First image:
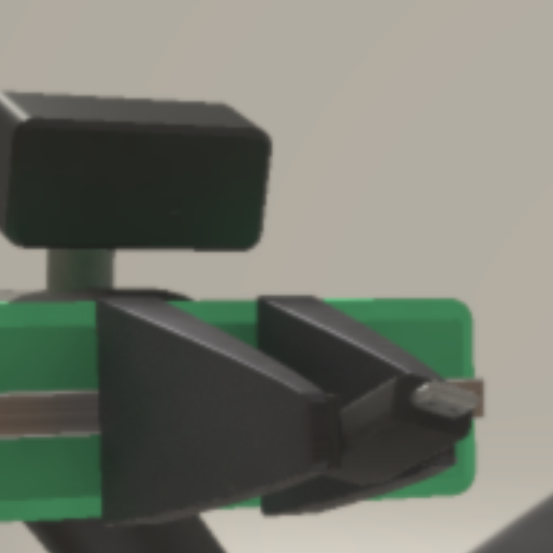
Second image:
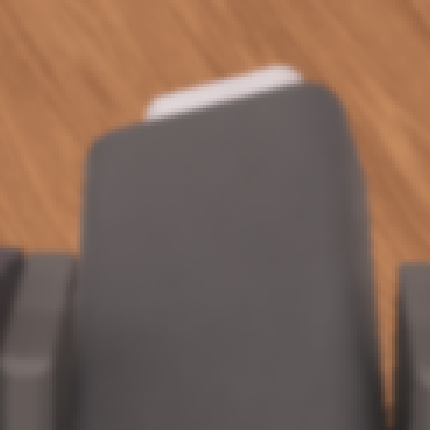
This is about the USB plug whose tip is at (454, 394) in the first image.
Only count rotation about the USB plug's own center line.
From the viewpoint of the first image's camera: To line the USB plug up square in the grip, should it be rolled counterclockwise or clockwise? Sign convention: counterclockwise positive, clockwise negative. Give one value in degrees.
17

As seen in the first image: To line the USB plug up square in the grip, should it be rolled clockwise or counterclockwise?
counterclockwise

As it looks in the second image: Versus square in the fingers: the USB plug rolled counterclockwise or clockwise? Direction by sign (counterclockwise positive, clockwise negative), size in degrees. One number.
17
